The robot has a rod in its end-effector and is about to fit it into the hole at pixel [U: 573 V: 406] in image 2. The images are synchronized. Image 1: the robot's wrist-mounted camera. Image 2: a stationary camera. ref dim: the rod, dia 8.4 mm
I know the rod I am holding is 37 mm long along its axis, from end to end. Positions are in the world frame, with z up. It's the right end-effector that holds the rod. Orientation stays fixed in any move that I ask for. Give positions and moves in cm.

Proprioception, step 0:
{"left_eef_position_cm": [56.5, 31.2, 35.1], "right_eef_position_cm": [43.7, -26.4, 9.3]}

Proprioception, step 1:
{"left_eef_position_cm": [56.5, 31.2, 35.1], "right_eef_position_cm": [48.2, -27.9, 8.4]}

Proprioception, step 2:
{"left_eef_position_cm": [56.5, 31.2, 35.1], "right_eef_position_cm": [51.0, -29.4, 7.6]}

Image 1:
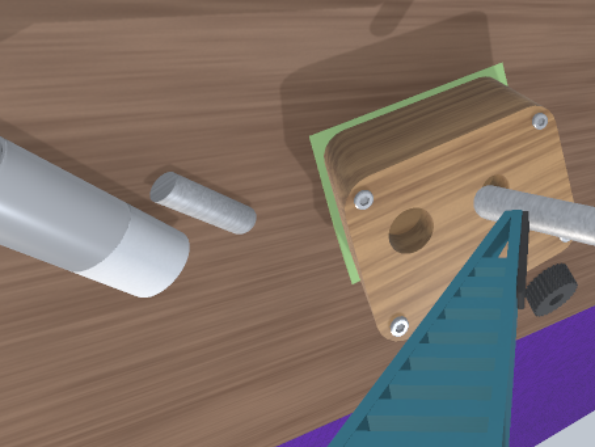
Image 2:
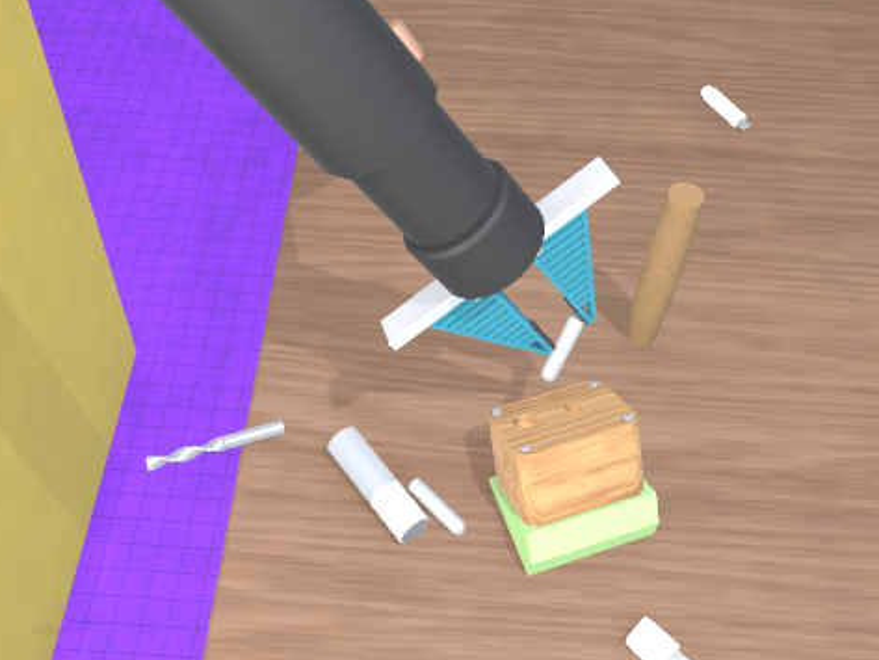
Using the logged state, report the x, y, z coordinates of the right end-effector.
[51.0, -29.4, 7.6]
